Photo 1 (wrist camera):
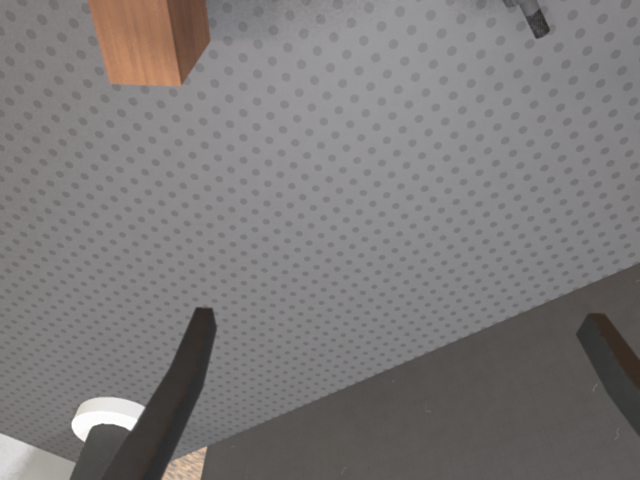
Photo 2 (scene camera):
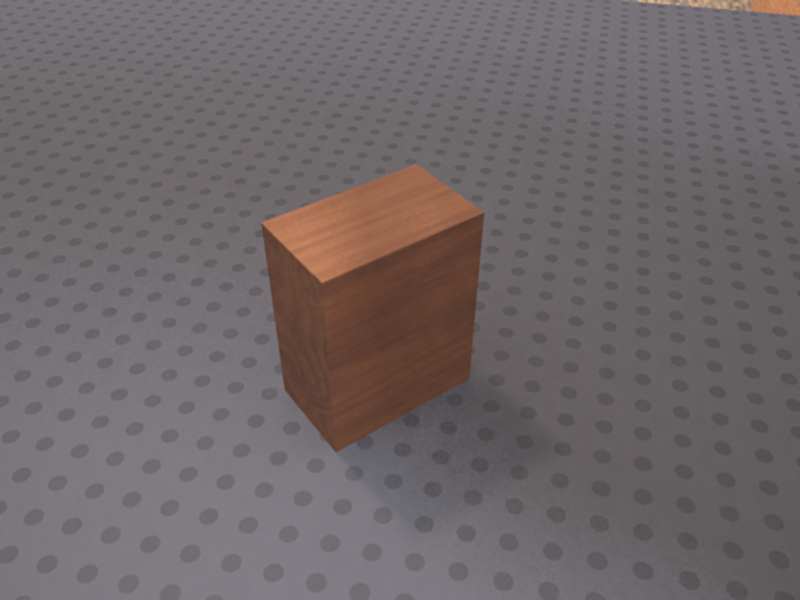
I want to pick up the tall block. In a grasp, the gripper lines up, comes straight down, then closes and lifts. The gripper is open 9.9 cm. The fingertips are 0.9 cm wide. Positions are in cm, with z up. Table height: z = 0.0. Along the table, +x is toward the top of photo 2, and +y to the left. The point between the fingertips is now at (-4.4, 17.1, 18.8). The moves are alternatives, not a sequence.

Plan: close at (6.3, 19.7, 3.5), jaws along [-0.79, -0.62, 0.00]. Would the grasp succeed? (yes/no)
yes

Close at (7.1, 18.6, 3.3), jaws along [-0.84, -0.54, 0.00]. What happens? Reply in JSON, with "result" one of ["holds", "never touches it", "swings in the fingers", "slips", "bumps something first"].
{"result": "holds"}

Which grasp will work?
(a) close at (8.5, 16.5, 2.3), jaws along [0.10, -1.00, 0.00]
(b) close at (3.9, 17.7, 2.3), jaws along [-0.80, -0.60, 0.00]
(b)

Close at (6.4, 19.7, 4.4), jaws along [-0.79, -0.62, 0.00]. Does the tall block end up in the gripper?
Yes

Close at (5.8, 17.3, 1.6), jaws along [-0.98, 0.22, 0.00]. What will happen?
It slips out as the fingers close.

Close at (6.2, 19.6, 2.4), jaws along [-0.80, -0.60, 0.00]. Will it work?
Yes.

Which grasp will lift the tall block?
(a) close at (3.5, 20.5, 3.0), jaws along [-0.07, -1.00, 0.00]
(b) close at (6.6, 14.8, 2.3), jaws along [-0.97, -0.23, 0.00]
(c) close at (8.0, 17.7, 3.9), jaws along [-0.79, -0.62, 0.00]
(c)
